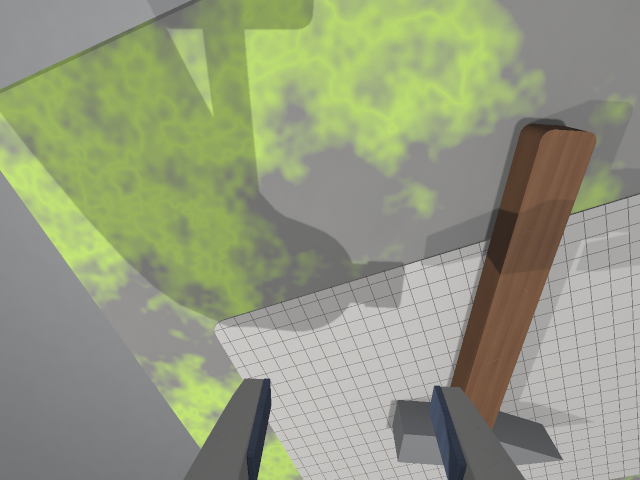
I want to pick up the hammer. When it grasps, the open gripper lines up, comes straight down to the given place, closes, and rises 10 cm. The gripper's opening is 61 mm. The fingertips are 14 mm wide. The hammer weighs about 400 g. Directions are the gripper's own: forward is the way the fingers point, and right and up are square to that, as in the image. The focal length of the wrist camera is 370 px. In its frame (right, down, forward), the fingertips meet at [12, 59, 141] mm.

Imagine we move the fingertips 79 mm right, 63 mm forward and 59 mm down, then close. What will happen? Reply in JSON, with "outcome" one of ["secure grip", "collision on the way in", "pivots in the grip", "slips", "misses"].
{"outcome": "secure grip"}

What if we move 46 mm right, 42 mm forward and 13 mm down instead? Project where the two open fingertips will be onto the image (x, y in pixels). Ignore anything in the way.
[376, 347] and [500, 352]

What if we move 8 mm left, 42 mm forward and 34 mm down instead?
[270, 376] and [387, 381]

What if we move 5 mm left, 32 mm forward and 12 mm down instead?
[271, 356] and [399, 361]

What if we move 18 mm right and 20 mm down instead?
[317, 429] and [469, 436]

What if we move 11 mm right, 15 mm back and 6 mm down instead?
[295, 437] and [470, 445]

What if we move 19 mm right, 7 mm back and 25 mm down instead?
[318, 454] and [474, 461]

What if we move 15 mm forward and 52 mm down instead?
[279, 447] and [407, 453]

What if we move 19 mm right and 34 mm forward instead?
[324, 335] and [456, 340]
